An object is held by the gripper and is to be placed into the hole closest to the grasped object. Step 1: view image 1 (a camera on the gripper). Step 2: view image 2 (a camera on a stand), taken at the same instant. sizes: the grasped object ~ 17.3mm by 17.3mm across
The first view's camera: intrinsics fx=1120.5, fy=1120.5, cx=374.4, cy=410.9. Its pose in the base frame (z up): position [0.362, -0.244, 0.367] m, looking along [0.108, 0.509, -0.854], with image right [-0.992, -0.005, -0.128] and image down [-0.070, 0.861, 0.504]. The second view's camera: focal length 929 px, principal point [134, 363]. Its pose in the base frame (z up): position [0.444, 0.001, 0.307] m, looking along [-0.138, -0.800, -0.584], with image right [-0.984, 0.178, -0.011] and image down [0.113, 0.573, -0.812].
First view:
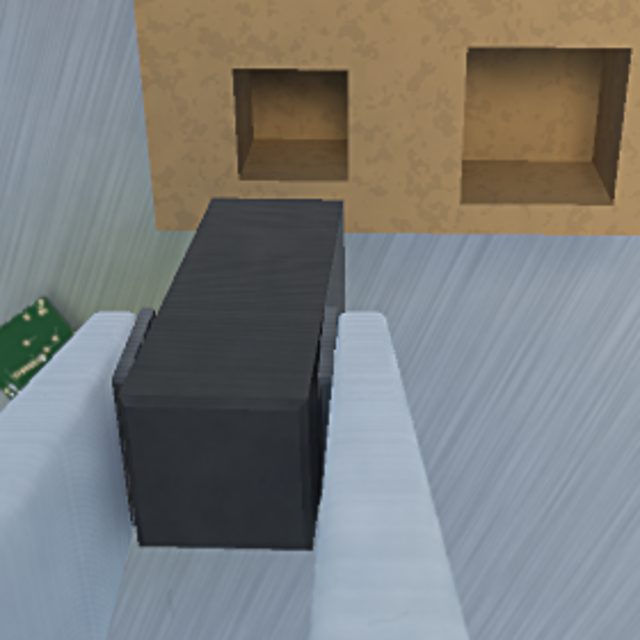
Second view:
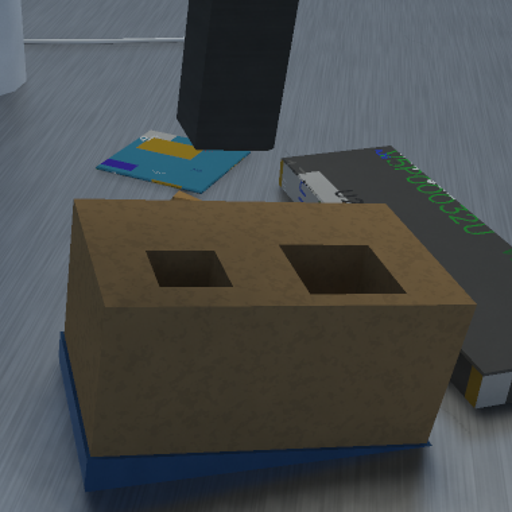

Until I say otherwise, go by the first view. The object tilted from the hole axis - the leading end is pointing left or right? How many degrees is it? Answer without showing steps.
right, 1 deg

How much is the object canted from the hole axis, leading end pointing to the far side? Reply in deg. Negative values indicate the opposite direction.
0

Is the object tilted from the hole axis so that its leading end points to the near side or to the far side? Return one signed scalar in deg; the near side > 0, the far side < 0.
0

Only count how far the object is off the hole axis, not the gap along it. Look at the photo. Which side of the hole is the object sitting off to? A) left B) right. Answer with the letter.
B

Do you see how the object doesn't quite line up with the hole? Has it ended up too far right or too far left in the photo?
It's ended up too far right.

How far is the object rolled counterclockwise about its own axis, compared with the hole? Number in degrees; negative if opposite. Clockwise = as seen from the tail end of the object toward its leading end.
0

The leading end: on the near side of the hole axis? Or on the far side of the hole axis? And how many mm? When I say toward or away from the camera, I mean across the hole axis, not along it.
far side, 6.6 mm

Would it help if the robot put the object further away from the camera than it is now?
No
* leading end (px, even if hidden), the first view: [281, 258]
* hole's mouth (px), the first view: [292, 126]
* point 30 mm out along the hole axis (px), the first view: [274, 190]
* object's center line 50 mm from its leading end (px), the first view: [223, 460]
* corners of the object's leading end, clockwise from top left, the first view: [219, 201], [338, 203], [340, 311], [227, 309]
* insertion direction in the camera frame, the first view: [0.01, -0.51, 0.86]
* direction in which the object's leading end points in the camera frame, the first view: [0.04, -0.51, 0.86]
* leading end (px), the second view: [223, 136]
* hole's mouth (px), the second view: [188, 268]
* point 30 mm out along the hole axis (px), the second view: [205, 152]
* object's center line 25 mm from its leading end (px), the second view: [239, 17]
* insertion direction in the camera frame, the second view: [-0.10, 0.82, 0.56]
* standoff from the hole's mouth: 36.6 mm
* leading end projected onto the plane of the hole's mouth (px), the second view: [199, 282]
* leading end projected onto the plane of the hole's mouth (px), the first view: [300, 170]
